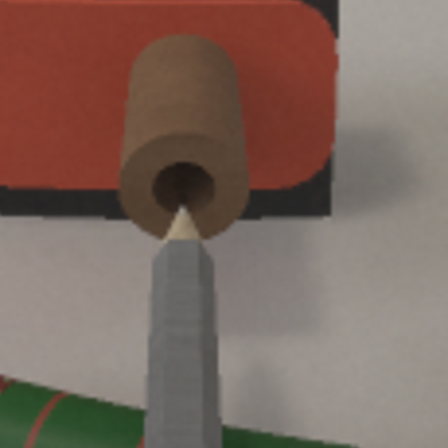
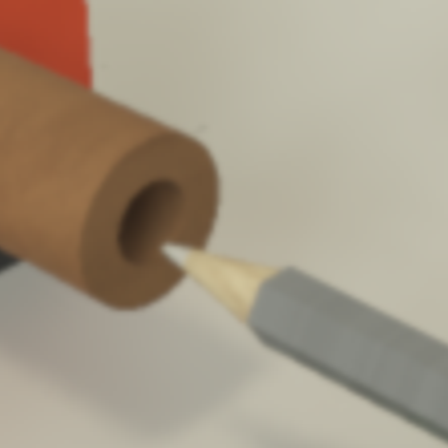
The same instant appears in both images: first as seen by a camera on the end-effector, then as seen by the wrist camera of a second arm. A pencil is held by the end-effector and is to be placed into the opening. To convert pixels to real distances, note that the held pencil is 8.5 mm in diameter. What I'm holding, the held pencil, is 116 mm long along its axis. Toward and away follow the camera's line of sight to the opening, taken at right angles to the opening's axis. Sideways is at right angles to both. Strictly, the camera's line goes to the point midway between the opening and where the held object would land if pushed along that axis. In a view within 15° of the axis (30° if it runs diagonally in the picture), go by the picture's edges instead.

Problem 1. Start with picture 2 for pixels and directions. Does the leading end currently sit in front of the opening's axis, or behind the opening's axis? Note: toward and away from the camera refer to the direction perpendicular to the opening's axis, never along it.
behind
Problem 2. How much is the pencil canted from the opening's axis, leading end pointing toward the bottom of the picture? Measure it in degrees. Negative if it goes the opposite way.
0
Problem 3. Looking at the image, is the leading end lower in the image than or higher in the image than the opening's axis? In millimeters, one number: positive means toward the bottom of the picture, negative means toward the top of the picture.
+1.7
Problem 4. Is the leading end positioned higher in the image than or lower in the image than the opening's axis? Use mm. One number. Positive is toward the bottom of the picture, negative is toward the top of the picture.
+1.7
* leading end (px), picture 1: (183, 207)
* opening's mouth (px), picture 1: (183, 189)
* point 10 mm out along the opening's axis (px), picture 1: (183, 220)
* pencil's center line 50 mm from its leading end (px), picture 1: (183, 407)
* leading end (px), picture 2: (166, 248)
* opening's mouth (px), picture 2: (152, 222)
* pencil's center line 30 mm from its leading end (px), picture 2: (380, 358)
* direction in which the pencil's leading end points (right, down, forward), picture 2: [-0.75, -0.32, 0.57]
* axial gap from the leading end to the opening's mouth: 2.2 mm
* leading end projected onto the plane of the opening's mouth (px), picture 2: (152, 240)
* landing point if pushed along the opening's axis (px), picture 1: (183, 201)
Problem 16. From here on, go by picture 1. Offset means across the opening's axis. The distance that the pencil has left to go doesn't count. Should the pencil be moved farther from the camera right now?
No
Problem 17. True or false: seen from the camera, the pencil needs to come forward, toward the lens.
True
